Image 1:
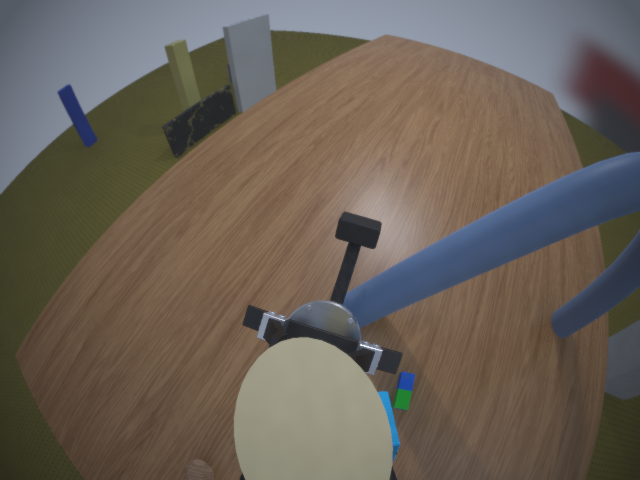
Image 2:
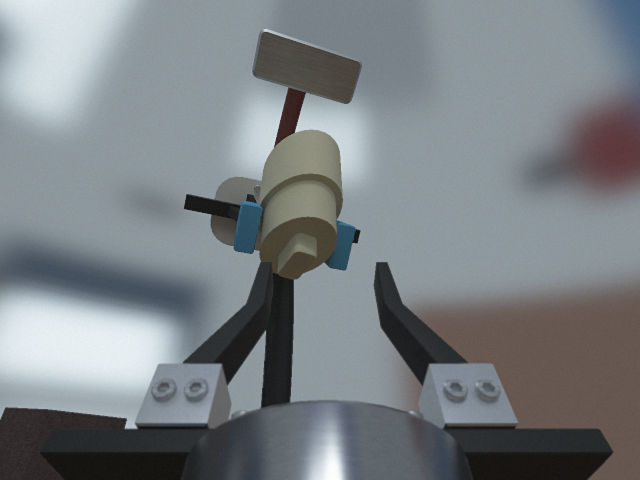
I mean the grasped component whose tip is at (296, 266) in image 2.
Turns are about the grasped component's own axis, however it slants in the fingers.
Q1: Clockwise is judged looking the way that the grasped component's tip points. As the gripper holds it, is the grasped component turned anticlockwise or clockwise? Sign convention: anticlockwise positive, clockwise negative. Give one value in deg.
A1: 10
